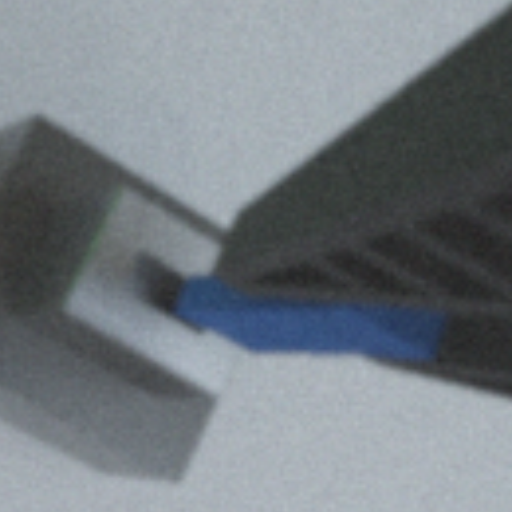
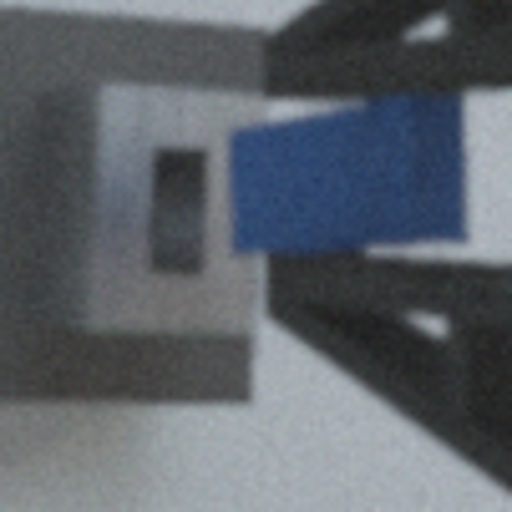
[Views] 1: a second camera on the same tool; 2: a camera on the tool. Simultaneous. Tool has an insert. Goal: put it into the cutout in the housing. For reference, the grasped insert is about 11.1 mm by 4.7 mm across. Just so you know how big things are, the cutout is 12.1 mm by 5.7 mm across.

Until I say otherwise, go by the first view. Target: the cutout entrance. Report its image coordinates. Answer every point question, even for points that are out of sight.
(171, 293)
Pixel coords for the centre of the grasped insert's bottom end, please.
(221, 314)
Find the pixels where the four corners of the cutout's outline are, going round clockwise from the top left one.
(140, 248), (221, 296), (202, 337), (120, 289)
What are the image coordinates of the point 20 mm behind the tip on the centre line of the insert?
(319, 312)
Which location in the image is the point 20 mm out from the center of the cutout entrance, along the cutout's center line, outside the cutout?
(251, 283)
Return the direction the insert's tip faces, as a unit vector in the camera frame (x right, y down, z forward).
[-0.46, 0.02, 0.89]
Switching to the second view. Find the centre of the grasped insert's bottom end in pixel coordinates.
(253, 192)
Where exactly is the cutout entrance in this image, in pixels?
(178, 210)
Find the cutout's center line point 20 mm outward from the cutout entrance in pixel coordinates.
(266, 213)
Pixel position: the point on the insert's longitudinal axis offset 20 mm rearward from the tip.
(356, 179)
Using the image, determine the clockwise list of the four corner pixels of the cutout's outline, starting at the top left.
(153, 145), (209, 148), (203, 275), (148, 273)
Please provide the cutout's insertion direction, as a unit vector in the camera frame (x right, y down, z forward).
[-0.34, 0.00, 0.94]
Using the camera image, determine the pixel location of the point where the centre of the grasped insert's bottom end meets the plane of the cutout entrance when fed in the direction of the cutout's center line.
(203, 191)
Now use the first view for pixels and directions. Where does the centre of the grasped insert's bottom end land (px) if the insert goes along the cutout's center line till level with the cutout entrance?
(176, 318)
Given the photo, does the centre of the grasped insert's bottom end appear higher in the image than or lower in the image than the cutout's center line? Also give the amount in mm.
3 mm lower
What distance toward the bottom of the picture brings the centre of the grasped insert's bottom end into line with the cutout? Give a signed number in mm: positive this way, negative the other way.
-3
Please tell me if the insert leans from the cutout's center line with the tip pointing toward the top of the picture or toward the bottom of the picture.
Up
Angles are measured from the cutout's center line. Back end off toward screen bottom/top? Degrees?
Toward screen bottom, 2°
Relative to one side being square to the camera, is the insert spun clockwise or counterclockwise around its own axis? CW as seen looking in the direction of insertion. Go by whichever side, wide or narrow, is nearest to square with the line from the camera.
Clockwise
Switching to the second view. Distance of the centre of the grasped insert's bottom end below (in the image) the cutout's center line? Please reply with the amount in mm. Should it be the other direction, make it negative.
-2
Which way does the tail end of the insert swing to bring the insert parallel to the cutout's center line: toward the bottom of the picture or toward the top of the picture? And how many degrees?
3° down
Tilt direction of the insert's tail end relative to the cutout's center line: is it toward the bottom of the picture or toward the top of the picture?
Up
